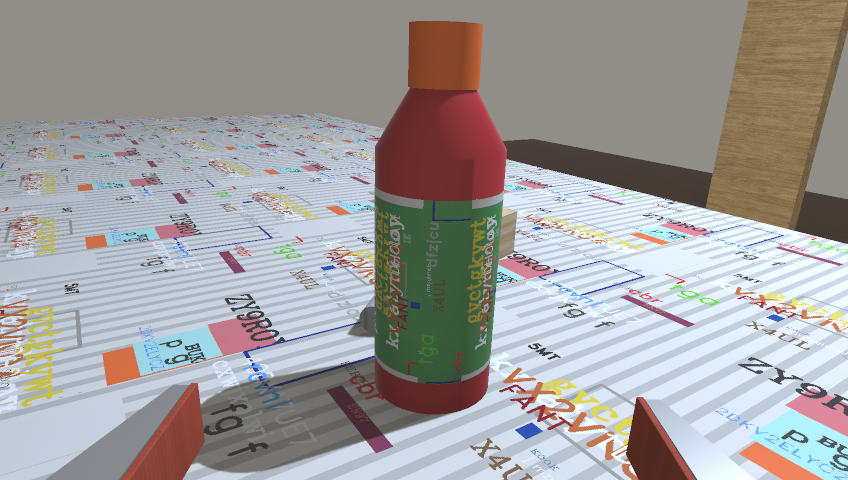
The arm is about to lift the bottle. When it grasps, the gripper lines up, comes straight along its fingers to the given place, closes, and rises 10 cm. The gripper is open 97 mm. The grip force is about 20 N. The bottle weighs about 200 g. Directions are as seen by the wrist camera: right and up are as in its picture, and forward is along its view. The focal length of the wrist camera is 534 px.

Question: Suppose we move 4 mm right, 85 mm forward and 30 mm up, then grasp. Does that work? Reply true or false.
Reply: false

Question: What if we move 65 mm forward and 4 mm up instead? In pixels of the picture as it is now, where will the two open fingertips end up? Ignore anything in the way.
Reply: (279, 341) and (558, 350)

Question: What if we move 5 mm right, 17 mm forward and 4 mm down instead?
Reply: (247, 406) and (623, 418)

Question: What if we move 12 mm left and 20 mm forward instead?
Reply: (187, 388) and (556, 399)

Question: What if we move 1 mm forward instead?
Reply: (203, 410) and (628, 424)

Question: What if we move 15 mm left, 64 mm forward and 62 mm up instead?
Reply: (235, 174) and (515, 183)

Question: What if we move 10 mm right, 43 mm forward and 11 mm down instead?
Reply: (294, 403) and (610, 413)

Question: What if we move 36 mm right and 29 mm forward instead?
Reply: (372, 379) and (718, 390)

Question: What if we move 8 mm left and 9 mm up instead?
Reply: (168, 373) and (597, 387)
